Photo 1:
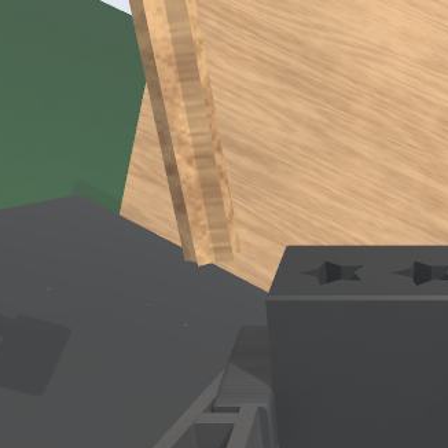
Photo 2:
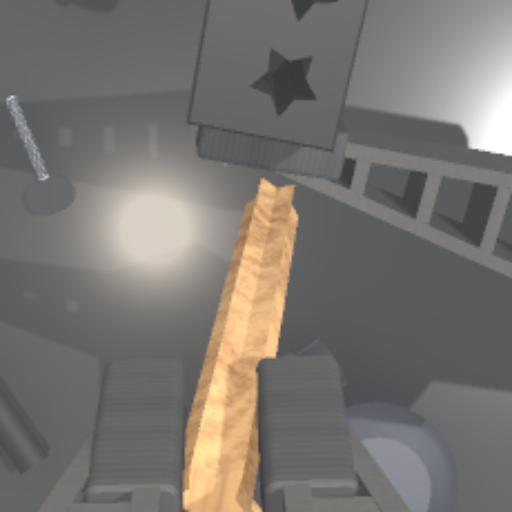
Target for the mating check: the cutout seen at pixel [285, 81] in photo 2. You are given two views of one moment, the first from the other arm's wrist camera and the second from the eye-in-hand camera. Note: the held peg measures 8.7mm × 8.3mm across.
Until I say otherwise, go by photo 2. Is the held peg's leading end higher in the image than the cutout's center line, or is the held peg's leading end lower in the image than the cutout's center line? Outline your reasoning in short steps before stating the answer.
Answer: Tip at (273, 202), cutout at (285, 81)
Gap along the axis ≈ 3.1 mm
Pushed straight in, it lands at (273, 196)
Its miss has a component of 114.9 px down in the image
Scale that way ≈ 6.26 px/mm
Offset = 114.9 / 6.26 = 18.4 mm
So: lower
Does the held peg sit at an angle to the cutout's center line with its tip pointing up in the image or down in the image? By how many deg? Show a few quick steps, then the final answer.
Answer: Tip at (273, 202)
50 mm back along its center line: (241, 353)
If it were straight, that would be at (285, 327)
The difference has a component of 27.7 px down in the image
At about 7.38 px/mm, that's 27.7 / 7.38 = 3.8 mm
Its back end leans asin(3.8 / 50) = 4° that way, so its tip points up in the image
So: 4 deg up
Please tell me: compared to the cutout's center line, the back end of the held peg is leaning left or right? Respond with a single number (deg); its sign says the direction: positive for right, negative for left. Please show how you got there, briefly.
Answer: Tip at (273, 202)
50 mm back along its center line: (241, 353)
If it were straight, that would be at (285, 327)
The difference has a component of 43.8 px left
At about 8.07 px/mm, that's 43.8 / 8.07 = 5.4 mm
Its back end leans asin(5.4 / 50) = 6° that way, so its tip points right
So: -6
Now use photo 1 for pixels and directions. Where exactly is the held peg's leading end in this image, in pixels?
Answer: (214, 258)
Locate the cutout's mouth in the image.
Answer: (334, 272)
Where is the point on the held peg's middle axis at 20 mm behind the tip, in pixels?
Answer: (187, 122)
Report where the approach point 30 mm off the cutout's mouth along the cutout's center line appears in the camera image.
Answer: (325, 68)
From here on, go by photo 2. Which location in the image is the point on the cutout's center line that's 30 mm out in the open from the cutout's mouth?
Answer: (294, 130)
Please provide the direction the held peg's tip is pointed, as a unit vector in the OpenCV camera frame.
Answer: [0.10, -0.54, 0.83]
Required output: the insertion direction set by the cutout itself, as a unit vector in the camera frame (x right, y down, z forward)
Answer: [-0.01, -0.48, 0.88]
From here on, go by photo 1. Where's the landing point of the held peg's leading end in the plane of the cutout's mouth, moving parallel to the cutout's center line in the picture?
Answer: (216, 277)
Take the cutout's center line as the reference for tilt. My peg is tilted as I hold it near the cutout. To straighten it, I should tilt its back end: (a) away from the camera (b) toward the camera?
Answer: b
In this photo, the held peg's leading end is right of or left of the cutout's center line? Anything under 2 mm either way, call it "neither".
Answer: left
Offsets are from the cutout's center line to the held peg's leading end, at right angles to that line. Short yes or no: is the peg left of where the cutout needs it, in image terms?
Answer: Yes
